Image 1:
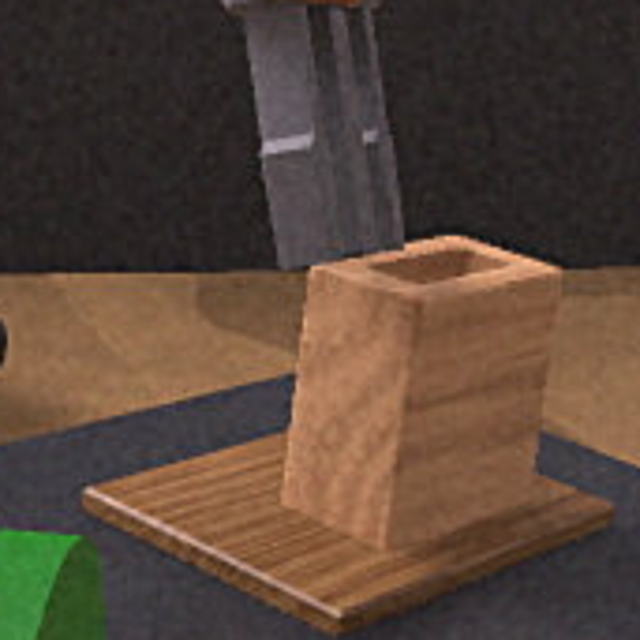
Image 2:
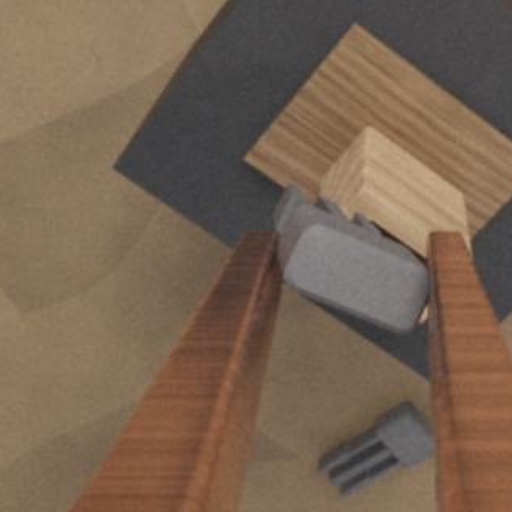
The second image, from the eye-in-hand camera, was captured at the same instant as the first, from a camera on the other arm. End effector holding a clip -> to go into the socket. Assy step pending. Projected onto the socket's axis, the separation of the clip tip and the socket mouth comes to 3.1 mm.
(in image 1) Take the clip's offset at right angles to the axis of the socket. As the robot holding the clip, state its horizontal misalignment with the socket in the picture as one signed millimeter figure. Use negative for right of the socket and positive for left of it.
+11.3 mm
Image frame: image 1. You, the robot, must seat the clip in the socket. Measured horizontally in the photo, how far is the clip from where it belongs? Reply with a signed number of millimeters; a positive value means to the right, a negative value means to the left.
-11.3 mm
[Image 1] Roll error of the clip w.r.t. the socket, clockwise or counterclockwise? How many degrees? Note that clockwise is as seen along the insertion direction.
11° counterclockwise
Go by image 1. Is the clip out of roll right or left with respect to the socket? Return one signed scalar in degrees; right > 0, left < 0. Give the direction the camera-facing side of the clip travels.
+11
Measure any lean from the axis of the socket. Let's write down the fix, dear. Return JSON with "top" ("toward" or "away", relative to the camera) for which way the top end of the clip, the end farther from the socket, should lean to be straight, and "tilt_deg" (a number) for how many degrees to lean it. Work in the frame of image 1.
{"top": "toward", "tilt_deg": 13}
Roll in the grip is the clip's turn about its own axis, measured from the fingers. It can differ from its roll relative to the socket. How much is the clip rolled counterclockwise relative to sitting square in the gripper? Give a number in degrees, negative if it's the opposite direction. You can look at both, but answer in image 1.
-26
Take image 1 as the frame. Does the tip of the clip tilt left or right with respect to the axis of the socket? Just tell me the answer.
Right
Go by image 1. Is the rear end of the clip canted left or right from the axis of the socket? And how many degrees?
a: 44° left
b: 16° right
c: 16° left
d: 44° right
c
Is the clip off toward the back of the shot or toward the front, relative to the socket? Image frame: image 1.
Toward the front
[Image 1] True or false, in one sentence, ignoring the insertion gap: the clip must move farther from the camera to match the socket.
True, it must move farther from the camera.
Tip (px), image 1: (344, 259)
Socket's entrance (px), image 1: (440, 265)
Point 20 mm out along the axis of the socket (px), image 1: (462, 105)
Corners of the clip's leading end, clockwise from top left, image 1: (279, 270), (352, 256), (406, 249), (336, 262)
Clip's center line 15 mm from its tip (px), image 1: (325, 129)
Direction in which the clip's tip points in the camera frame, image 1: [0.14, 0.99, 0.00]
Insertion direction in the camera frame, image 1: [-0.13, 0.97, 0.23]
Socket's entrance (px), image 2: (392, 258)
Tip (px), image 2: (318, 215)
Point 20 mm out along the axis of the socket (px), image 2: (392, 317)
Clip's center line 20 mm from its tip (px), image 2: (335, 240)
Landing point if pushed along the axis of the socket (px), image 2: (319, 207)
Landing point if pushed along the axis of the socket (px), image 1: (341, 285)
